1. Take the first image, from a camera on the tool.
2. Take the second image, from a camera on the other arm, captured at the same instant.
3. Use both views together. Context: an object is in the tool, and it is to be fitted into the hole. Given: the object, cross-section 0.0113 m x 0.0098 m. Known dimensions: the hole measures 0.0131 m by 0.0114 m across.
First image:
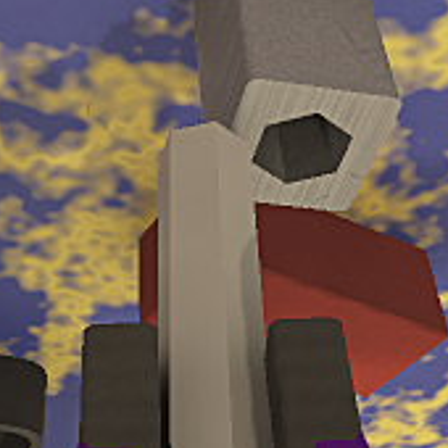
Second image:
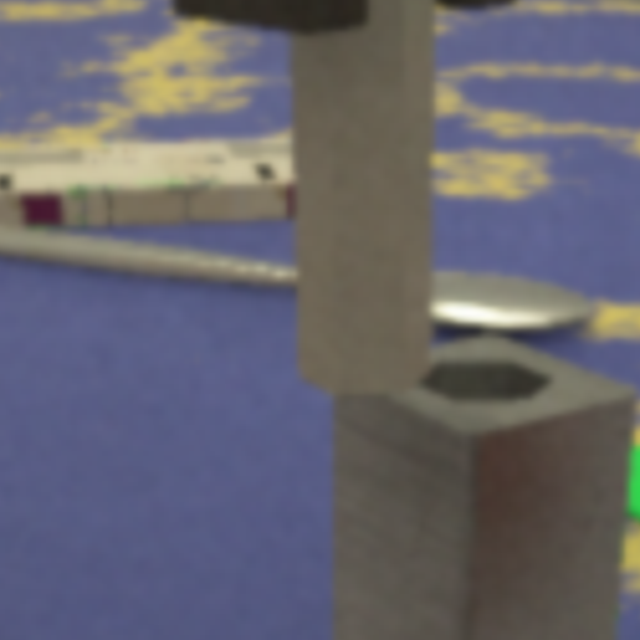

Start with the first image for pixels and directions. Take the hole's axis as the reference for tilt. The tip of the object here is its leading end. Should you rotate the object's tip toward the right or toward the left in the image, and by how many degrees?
Toward the left, 2°
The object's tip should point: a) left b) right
a
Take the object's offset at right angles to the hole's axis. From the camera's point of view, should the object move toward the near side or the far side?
Toward the far side.
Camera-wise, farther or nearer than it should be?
Nearer
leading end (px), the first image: (203, 151)
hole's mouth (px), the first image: (301, 149)
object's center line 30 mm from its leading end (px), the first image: (212, 373)
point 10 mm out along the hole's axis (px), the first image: (312, 211)
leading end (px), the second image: (364, 377)
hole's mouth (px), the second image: (482, 380)
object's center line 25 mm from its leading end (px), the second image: (362, 70)
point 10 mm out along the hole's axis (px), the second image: (487, 269)
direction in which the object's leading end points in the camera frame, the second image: [0.03, 0.87, 0.50]
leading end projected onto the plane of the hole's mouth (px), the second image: (364, 407)
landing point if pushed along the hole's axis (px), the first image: (202, 136)
